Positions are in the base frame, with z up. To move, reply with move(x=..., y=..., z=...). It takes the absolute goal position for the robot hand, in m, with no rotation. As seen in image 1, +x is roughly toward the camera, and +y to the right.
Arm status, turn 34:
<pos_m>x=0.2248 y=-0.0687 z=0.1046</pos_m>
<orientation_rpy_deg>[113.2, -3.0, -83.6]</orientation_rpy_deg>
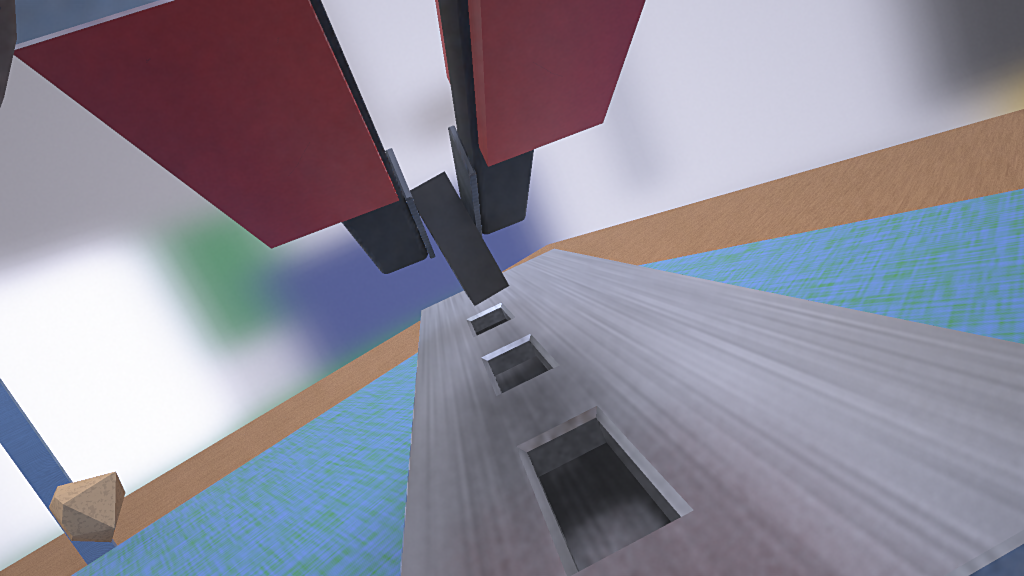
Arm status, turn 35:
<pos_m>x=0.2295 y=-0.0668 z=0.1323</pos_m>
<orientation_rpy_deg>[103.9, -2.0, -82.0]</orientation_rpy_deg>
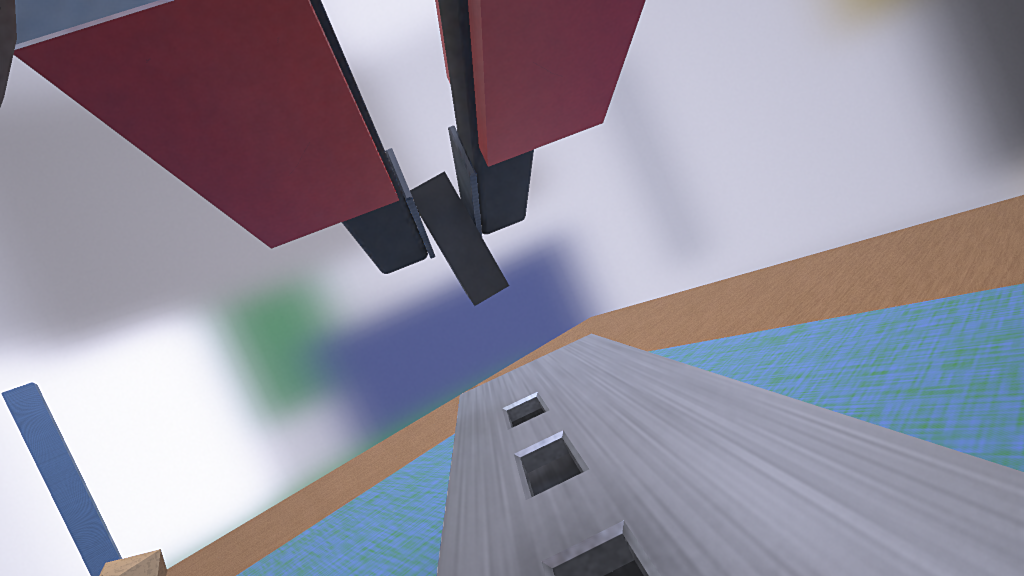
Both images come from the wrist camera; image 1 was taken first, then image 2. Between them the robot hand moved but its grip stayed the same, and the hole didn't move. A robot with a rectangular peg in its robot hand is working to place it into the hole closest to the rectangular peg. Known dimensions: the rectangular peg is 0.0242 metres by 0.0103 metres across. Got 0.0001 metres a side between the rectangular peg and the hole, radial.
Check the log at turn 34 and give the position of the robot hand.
x=0.2248 y=-0.0687 z=0.1046

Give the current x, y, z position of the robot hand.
x=0.2295 y=-0.0668 z=0.1323
